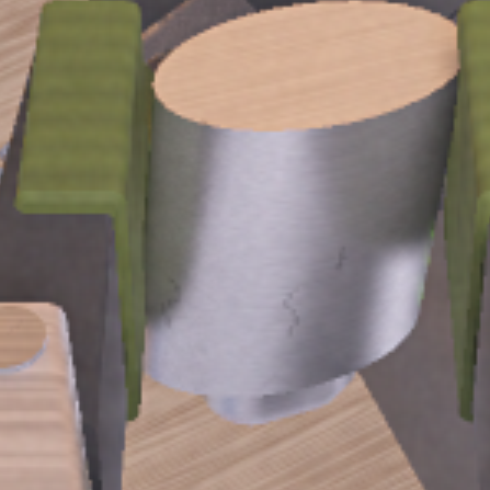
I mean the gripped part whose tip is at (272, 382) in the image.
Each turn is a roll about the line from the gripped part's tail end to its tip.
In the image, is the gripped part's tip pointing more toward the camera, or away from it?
Away
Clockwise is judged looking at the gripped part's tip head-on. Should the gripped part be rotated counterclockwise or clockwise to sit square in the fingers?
Counterclockwise
